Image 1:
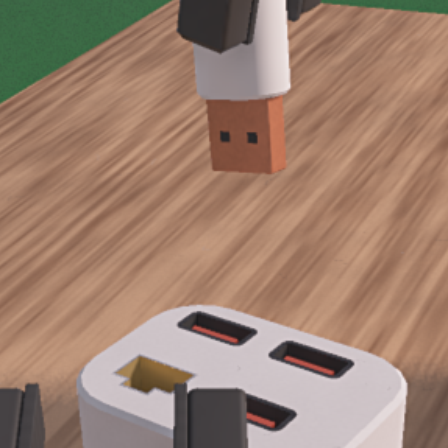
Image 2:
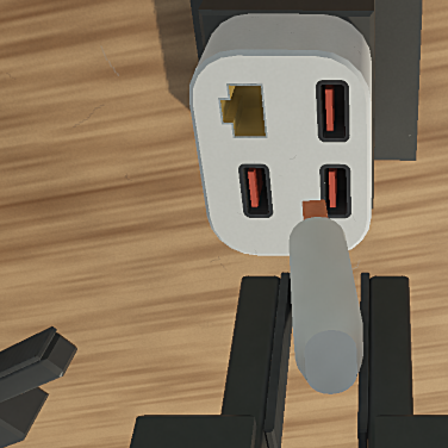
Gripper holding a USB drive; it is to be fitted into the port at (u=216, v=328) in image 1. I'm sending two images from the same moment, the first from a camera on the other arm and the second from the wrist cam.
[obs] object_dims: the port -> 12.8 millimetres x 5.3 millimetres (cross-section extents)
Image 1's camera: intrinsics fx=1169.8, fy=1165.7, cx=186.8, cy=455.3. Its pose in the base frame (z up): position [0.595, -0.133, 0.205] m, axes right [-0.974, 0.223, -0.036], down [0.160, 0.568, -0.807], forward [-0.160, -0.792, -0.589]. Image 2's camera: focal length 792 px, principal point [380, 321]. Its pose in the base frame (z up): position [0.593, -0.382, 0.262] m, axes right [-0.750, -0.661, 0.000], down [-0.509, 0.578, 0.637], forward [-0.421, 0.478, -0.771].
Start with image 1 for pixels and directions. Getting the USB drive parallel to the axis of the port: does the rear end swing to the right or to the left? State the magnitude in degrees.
right, 4°
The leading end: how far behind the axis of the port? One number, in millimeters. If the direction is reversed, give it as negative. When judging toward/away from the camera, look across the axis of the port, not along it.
-6.9
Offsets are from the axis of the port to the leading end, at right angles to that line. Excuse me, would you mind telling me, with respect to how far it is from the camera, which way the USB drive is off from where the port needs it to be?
Too near the camera
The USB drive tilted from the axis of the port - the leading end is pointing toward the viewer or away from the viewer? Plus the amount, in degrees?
toward, 11°
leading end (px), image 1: [248, 169]
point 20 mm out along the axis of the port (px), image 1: [214, 229]
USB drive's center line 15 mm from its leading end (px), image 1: [242, 74]
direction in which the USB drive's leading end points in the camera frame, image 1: [0.09, 0.90, 0.43]
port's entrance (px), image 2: [333, 112]
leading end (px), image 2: [315, 228]
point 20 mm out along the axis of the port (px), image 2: [328, 154]
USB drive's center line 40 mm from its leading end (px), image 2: [327, 333]
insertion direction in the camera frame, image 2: [0.00, -0.64, 0.77]
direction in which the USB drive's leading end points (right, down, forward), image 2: [-0.12, -0.50, 0.86]
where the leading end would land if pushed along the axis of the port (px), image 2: [324, 148]
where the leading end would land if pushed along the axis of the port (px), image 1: [249, 346]
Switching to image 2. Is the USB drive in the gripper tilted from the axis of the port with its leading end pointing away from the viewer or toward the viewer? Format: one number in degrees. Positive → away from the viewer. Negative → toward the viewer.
10
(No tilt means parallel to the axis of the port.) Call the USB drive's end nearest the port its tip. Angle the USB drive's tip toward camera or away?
toward
